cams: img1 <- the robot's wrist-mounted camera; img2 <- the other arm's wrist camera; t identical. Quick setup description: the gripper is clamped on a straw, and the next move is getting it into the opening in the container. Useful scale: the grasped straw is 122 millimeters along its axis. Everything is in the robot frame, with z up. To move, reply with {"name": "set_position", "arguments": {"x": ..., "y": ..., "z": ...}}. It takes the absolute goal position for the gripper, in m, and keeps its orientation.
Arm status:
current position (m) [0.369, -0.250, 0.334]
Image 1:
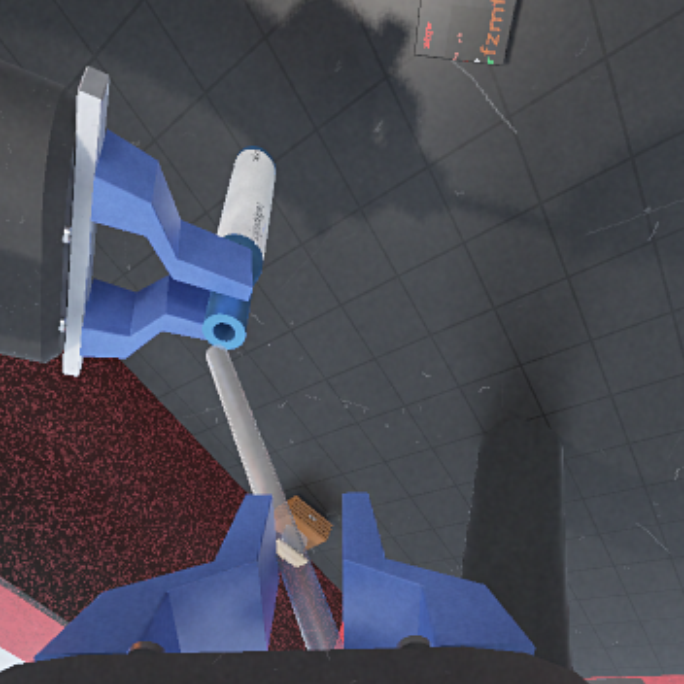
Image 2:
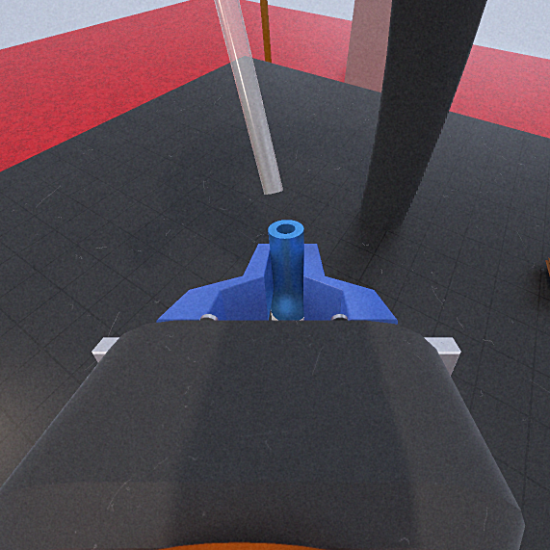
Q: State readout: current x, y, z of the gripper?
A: [0.369, -0.250, 0.334]
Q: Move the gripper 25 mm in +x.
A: {"name": "set_position", "arguments": {"x": 0.394, "y": -0.250, "z": 0.334}}
